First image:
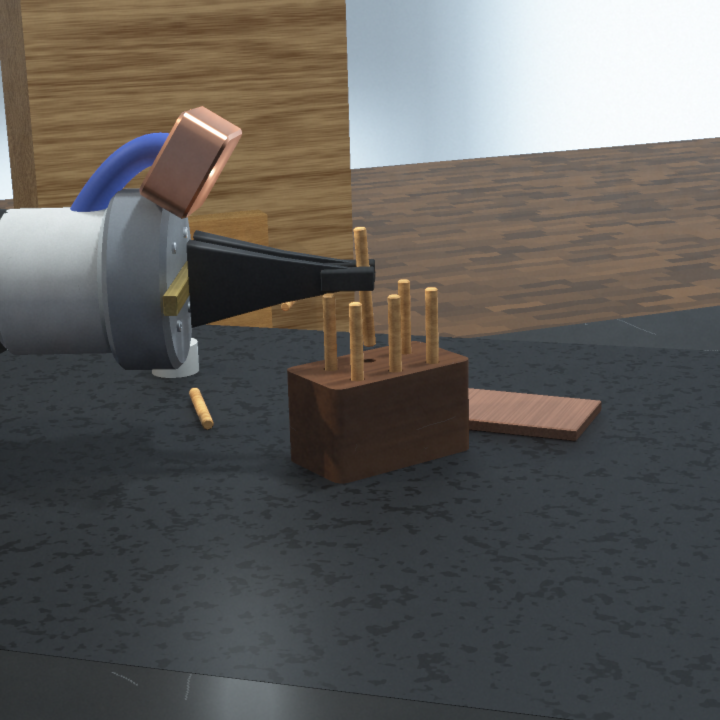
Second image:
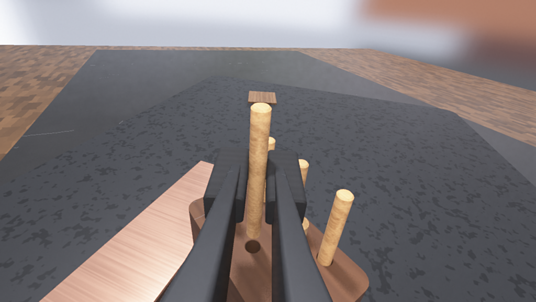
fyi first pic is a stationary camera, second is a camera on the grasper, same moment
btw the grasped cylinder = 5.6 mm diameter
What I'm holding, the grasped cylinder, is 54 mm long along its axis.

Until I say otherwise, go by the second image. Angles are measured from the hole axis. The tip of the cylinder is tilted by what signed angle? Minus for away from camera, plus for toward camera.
-3.2°
